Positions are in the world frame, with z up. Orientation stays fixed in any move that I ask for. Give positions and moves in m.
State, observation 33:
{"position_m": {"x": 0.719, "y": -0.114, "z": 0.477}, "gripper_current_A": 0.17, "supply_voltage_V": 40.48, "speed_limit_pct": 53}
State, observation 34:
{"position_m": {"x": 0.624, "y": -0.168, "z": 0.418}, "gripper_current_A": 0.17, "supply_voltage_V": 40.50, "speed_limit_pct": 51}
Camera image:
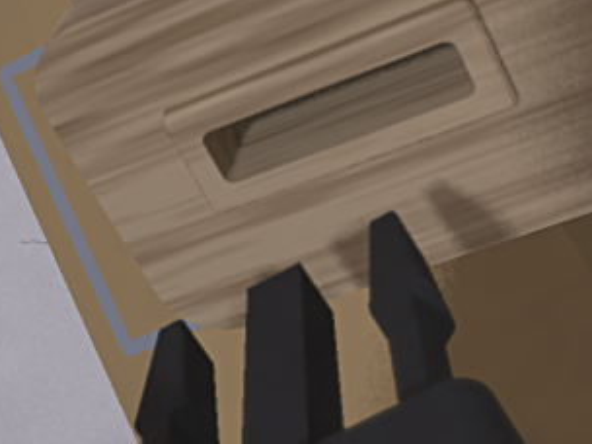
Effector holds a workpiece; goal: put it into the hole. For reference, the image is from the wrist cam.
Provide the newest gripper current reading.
0.17 A

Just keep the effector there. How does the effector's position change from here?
{"x": 0.000, "y": 0.000, "z": 0.000}
